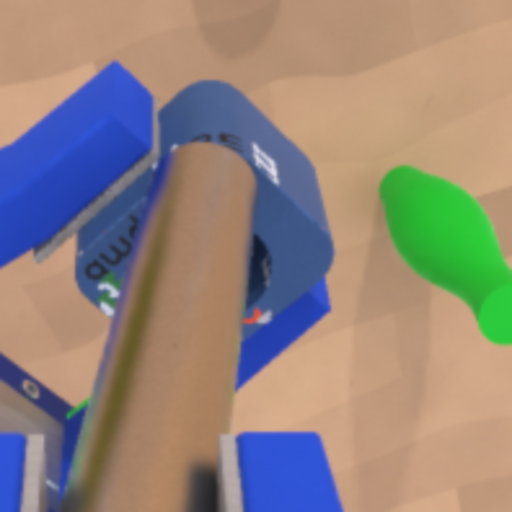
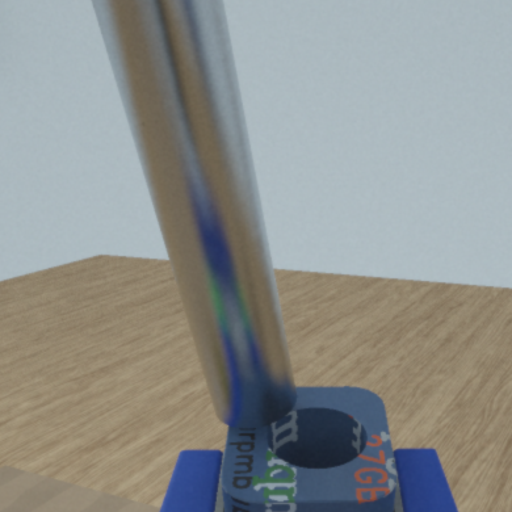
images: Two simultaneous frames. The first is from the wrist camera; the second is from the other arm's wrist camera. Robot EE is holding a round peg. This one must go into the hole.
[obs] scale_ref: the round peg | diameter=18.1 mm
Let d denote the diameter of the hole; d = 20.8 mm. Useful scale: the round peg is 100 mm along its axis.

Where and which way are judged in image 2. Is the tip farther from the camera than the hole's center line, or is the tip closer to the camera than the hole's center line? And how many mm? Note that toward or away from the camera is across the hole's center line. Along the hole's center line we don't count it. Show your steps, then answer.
Image 2: tip at (255, 401), hole at (317, 436)
Image 1: tip at (203, 193), hole at (212, 271)
Let g be the gap along the axis, d the offset away from image 2's camera, and s the offset to the right in image 2
s ≈ -12.7 mm
In image 2 it looks 7.5 mm out along the axis: 0.79 g + 0.61 d + 0.04 s = 7.5
In image 1 it looks -12.8 mm out along the axis: 0.55 g - 0.54 d + 0.64 s = -12.8
Solving: g = 1.9 mm, d = 10.6 mm
Final answer: 10.6 mm farther
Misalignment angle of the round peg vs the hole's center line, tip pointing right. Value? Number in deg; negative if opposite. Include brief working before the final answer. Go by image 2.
Tip at (255, 401)
50 mm back along its center line: (198, 164)
If it were straight, that would be at (239, 155)
The difference has a component of 40.8 px left
At about 6.04 px/mm, that's 40.8 / 6.04 = 6.8 mm
Its back end leans asin(6.8 / 50) = 8° that way, so its tip points right
Final answer: 8
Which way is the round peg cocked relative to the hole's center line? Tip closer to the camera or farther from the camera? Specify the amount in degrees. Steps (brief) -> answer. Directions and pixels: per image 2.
If it were straight, the round peg would be seen about 56° from end-on
It's seen about 53° from end-on
Its back end leans 56 - 53 = 3° closer to the camera, so its tip points farther from the camera
Final answer: 3° farther
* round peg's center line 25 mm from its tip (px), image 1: (188, 269)
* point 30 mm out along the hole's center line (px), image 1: (222, 376)
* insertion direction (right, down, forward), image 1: [-0.02, -0.63, 0.77]
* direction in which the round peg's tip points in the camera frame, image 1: [0.12, -0.59, 0.80]
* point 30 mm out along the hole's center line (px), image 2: (317, 302)
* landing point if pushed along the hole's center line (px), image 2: (256, 408)
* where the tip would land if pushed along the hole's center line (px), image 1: (202, 187)
